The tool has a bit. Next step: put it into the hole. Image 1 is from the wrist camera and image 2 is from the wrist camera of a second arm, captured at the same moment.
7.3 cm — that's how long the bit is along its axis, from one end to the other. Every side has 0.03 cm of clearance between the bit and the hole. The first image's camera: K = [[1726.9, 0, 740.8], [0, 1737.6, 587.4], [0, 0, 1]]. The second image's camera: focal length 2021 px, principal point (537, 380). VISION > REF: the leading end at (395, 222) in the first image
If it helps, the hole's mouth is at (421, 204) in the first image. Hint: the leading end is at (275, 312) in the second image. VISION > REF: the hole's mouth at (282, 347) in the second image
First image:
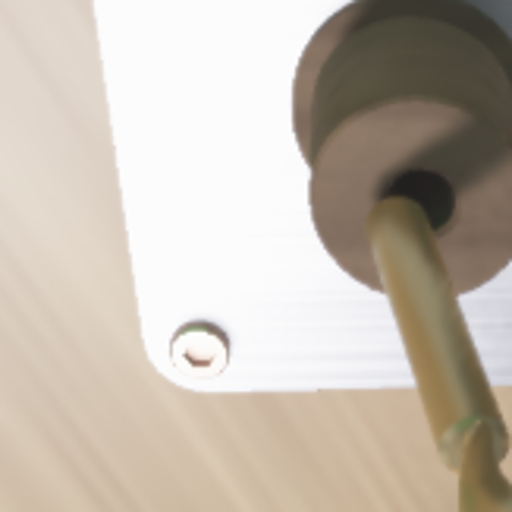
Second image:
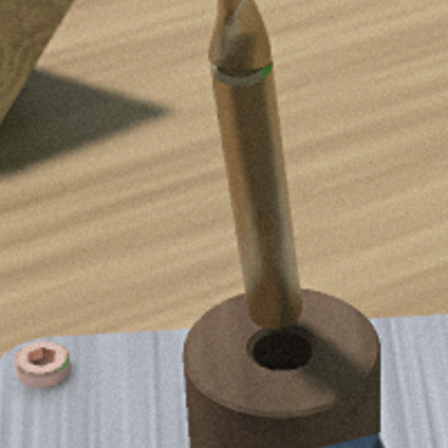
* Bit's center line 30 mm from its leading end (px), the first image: (467, 425)
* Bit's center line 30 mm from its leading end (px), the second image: (244, 86)
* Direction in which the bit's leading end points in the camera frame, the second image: [-0.01, 0.63, 0.78]
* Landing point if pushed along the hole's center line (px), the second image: (276, 331)
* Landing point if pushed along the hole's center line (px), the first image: (394, 209)
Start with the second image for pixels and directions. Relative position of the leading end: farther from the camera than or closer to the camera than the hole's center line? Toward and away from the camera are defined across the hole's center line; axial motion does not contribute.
Farther
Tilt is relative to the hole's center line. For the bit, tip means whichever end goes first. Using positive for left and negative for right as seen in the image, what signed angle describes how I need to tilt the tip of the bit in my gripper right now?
4°
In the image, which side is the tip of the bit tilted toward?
Right
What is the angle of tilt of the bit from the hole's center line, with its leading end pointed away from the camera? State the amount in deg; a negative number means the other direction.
+9
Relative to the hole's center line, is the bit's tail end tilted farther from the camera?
No
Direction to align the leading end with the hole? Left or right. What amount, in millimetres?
Right, 1 mm
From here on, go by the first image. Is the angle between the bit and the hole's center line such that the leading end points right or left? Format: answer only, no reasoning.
Left
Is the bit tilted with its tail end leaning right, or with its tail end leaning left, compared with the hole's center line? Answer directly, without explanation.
Right
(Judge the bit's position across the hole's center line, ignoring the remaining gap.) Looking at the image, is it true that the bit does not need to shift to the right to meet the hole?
No
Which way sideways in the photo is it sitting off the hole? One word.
left
